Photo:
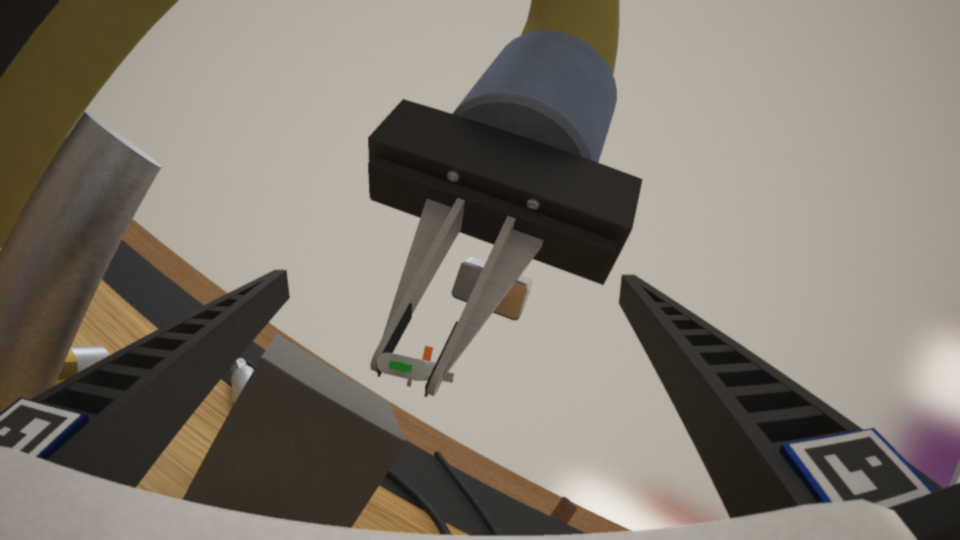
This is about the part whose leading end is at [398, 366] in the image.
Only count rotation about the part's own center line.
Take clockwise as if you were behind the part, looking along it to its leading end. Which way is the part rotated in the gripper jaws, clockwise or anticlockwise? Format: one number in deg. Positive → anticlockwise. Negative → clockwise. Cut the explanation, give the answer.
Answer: -10
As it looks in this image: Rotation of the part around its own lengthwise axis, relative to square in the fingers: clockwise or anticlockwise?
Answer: anticlockwise
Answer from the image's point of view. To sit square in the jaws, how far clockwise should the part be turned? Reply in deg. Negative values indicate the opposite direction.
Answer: 10
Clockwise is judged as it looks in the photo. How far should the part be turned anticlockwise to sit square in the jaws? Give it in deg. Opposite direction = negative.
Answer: -10
